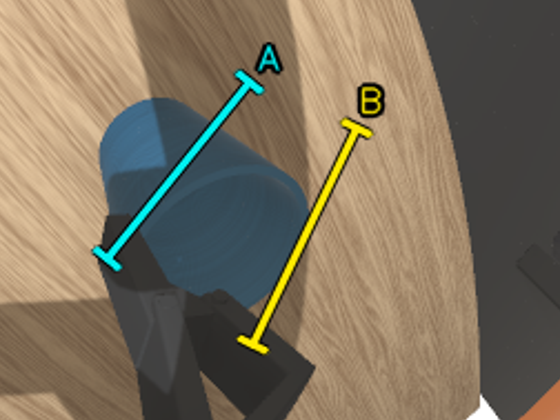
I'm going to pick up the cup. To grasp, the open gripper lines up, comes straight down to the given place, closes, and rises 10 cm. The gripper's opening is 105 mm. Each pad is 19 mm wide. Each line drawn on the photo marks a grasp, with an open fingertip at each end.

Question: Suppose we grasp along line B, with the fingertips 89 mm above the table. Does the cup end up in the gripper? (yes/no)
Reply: no
